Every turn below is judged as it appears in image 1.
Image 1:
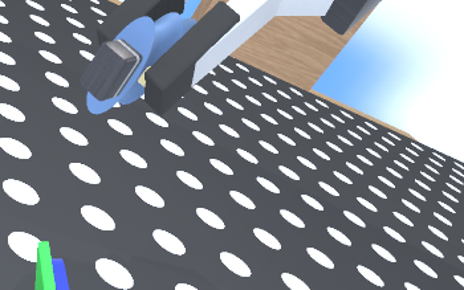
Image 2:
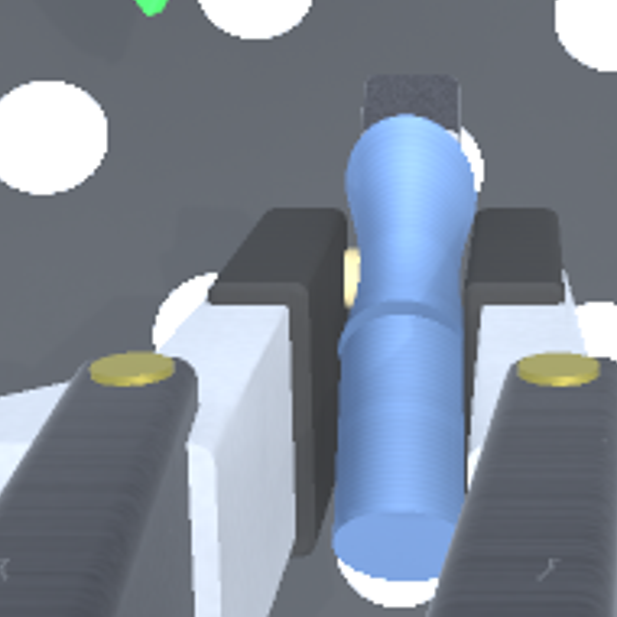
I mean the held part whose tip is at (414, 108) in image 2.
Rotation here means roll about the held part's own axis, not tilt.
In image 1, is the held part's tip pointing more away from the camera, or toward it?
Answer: Toward
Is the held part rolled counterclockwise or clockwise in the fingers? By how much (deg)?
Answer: Counterclockwise, 2 degrees
